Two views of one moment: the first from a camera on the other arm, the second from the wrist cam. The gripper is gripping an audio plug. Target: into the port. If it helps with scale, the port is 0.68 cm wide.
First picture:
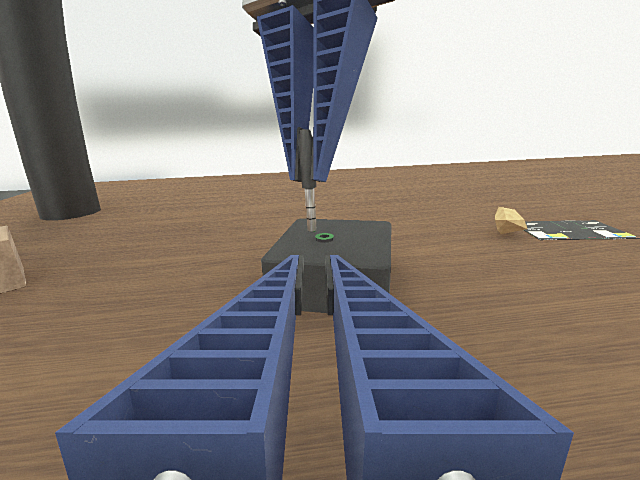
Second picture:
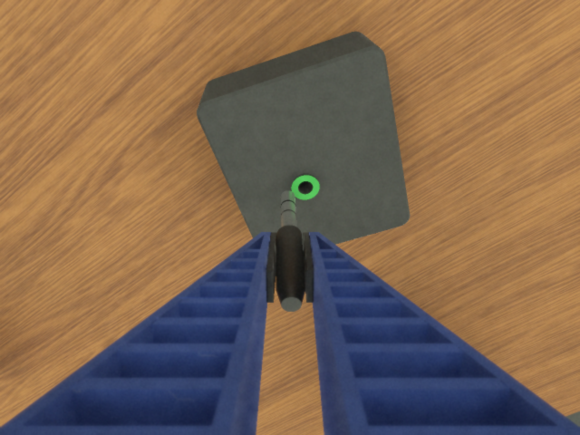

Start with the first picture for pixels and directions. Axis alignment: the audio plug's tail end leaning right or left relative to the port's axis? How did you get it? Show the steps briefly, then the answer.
Tip at x=312, y=231
50 mm back along its center line: x=307, y=155
If it were straight, that would be at x=309, y=156
The difference has a component of 2.6 px left
At about 1.58 px/mm, that's 2.6 / 1.58 = 1.6 mm
Its tail end leans asin(1.6 / 50) = 2° that way, so its tip points right
So: Left
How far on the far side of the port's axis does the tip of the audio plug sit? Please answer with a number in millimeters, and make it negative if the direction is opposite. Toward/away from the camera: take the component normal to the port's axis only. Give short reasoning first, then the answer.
The first picture: tip at x=312, y=231, port at x=324, y=236
The second picture: tip at x=287, y=195, port at x=305, y=187
Let g be the gap along the axis, d the offset away from the first picture's camera, and s the offset to the right in the first picture
s ≈ -8.1 mm
In the first picture it looks 3.4 mm out along the axis: 0.94 g + 0.34 d + 0.01 s = 3.4
In the second picture it looks 1.9 mm out along the axis: 0.51 g - 0.82 d - 0.26 s = 1.9
Solving: g = 2.9 mm, d = 2.1 mm
So: 2.1
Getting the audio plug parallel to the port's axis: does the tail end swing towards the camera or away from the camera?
Towards
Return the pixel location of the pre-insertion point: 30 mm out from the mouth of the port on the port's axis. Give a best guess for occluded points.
x=323, y=192
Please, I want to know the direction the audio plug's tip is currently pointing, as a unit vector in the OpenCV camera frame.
[0.07, 0.95, 0.31]
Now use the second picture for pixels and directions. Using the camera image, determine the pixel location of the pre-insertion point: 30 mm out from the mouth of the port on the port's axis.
x=313, y=226
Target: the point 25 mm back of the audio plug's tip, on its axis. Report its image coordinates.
x=288, y=227
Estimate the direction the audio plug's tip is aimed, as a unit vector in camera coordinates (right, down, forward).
[-0.02, -0.55, 0.84]
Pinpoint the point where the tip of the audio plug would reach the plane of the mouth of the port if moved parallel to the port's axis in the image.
x=287, y=192
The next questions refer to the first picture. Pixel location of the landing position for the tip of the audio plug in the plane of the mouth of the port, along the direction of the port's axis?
x=312, y=235
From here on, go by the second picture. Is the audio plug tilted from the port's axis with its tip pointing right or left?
Right
